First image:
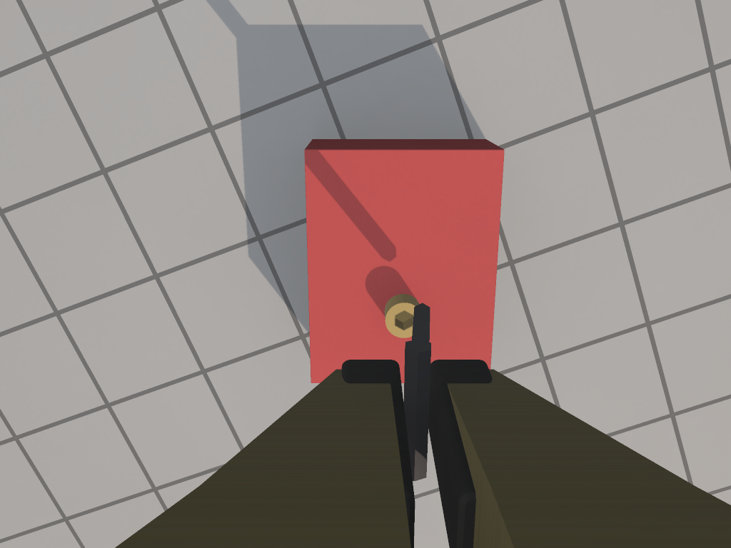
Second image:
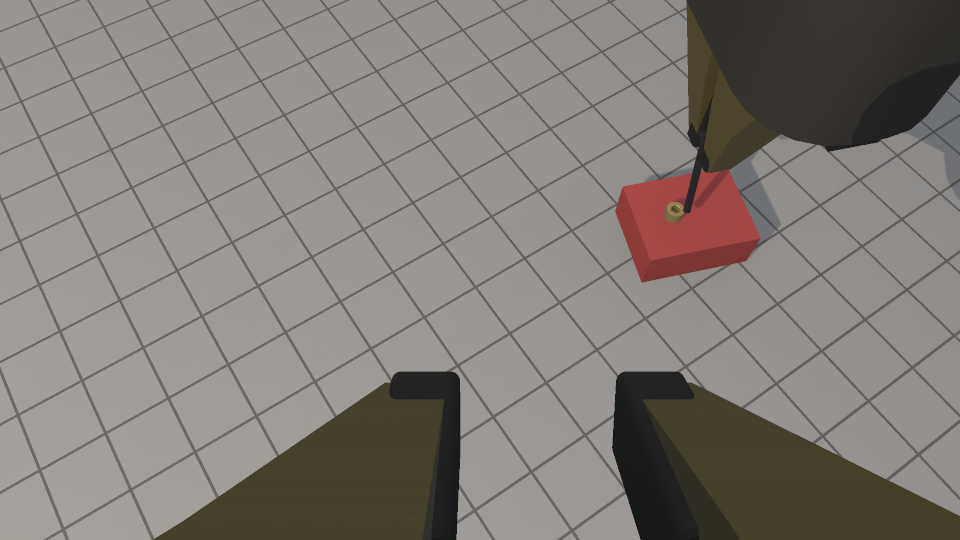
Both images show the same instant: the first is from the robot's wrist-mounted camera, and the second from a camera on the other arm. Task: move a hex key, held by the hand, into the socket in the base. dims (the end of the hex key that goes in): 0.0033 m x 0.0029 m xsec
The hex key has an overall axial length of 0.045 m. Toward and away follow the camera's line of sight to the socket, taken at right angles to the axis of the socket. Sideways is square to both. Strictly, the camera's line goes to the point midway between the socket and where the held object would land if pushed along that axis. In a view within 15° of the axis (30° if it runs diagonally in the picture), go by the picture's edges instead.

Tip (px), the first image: (422, 310)
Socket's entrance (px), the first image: (404, 320)
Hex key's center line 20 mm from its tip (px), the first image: (419, 364)
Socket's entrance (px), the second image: (675, 209)
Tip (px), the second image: (686, 210)
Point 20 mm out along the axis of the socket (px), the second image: (688, 180)
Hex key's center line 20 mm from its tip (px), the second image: (695, 178)
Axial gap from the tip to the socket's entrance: 0.0026 m
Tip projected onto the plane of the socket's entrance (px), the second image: (685, 214)
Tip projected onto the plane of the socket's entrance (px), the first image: (420, 305)
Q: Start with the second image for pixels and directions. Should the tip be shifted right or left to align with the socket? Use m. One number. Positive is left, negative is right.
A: 0.0042
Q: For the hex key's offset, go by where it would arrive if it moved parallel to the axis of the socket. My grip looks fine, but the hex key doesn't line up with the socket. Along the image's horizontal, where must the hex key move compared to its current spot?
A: To the left of it.
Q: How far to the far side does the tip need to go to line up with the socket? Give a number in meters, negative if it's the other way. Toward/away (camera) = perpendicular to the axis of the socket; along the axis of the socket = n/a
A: 0.0005
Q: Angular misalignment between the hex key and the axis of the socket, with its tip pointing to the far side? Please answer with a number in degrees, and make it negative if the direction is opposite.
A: -2
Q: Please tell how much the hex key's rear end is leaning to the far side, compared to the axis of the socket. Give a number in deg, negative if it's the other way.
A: 2
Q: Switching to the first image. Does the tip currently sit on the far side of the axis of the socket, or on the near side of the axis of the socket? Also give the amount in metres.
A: Near side, 0.0023 m
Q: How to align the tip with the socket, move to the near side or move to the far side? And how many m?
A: Far side, 0.0023 m
